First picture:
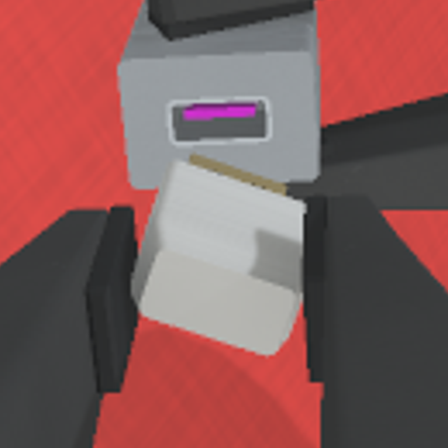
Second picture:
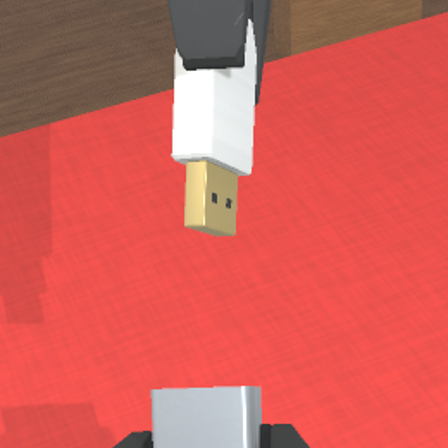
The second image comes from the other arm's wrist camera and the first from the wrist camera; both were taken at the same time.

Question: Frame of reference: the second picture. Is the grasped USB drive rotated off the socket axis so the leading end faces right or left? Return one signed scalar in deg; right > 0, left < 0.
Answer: -4

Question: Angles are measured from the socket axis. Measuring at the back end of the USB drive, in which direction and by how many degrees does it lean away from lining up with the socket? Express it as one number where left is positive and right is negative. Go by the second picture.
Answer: -4°

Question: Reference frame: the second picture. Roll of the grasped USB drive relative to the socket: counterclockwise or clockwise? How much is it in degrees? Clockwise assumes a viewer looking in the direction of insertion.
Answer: 23 degrees clockwise

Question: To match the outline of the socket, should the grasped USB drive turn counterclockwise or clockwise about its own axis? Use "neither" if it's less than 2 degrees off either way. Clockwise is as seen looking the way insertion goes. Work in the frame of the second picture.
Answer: counterclockwise

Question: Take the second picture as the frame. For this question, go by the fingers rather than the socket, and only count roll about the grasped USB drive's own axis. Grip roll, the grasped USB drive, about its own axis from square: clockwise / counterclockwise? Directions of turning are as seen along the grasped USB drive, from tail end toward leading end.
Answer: clockwise

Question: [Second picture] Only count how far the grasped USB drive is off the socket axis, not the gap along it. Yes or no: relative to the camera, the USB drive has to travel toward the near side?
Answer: No

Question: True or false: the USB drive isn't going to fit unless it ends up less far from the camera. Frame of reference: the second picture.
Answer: False

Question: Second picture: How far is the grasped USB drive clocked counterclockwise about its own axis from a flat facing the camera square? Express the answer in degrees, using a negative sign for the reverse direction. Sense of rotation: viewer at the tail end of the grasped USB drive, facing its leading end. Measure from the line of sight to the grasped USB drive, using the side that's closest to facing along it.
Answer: -32

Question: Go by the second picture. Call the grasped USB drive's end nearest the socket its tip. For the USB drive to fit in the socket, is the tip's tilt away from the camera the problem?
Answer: Yes
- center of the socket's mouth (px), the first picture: (219, 121)
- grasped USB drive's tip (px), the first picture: (233, 185)
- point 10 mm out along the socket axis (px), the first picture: (215, 145)
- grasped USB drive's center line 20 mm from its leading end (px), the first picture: (226, 237)
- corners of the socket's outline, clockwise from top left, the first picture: (170, 105), (265, 100), (268, 136), (174, 141)
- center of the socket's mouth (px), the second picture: (209, 387)
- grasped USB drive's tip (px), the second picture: (210, 231)
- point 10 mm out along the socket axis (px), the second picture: (207, 337)
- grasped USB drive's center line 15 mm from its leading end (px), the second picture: (213, 151)
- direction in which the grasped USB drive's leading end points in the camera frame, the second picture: [-0.05, 1.00, 0.08]
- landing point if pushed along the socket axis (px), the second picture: (215, 387)
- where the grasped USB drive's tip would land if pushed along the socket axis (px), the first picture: (245, 106)
